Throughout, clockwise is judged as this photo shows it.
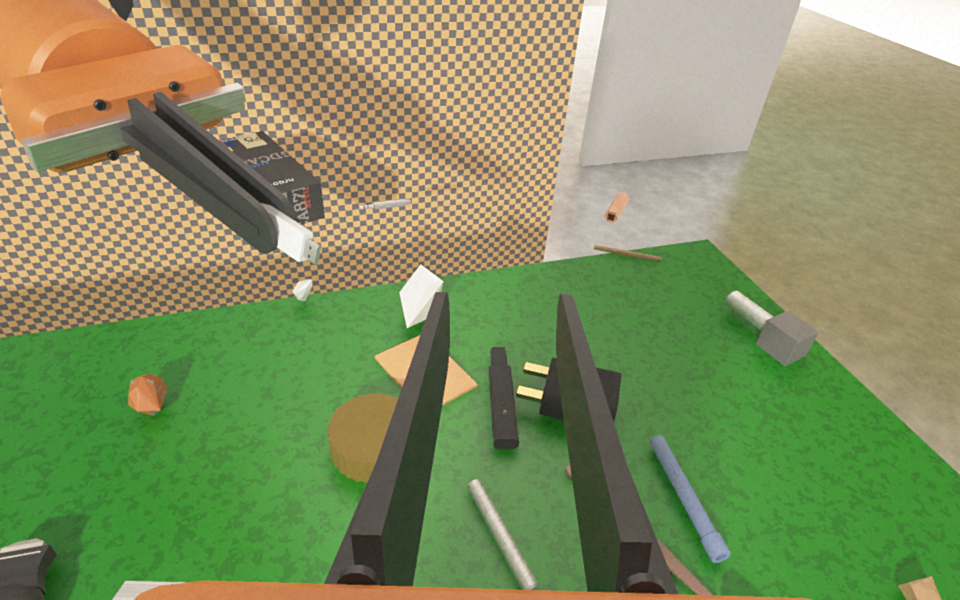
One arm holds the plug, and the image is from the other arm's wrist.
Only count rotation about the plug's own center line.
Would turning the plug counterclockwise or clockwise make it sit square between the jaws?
Counterclockwise
